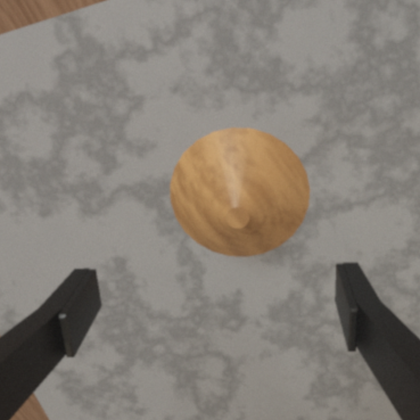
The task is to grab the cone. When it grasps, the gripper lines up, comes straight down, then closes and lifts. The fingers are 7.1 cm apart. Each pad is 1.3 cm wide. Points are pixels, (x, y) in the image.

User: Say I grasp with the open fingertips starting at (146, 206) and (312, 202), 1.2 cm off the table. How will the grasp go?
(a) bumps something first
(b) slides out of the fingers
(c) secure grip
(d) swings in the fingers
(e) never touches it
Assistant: b
